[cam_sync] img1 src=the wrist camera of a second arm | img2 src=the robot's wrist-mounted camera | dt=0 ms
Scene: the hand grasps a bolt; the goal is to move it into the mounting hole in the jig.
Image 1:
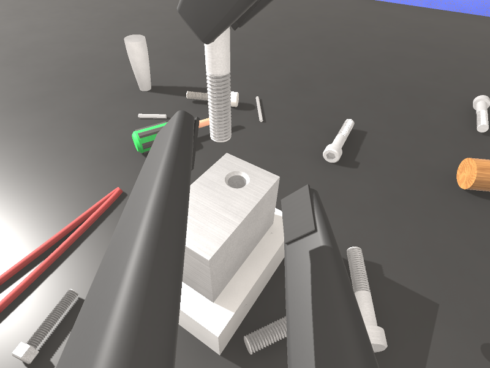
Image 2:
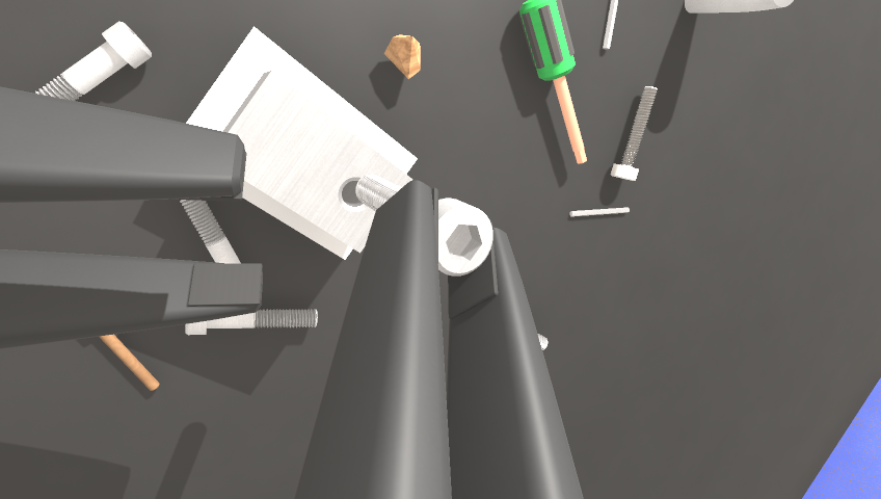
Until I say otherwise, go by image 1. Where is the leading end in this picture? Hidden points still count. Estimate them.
(220, 136)

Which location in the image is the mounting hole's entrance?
(237, 179)

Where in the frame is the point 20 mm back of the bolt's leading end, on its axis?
(219, 103)

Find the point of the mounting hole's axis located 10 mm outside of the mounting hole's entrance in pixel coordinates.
(237, 168)

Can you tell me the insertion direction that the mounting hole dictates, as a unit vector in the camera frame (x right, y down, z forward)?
[-0.03, 0.71, 0.71]

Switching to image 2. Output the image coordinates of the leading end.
(369, 189)

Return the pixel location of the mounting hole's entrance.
(355, 194)

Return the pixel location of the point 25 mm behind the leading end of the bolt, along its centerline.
(393, 203)

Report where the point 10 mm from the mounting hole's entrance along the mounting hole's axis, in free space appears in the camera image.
(361, 199)

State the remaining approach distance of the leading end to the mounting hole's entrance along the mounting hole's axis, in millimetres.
36.4 mm

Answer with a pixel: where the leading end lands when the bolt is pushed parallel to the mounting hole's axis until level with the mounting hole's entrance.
(348, 174)

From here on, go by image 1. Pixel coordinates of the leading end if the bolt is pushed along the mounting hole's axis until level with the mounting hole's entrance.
(222, 183)

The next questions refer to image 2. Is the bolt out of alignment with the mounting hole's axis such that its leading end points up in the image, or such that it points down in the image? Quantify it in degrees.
0 degrees

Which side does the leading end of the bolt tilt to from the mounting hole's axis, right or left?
left

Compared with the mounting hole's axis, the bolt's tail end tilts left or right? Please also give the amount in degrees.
4 degrees right

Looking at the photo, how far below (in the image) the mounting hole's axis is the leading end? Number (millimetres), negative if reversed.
-9.7

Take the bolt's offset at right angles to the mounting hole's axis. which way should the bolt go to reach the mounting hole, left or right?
right

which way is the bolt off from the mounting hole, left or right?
left

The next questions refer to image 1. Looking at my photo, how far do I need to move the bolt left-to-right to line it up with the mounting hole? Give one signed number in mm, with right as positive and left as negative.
+9.5 mm

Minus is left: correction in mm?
9.5 mm
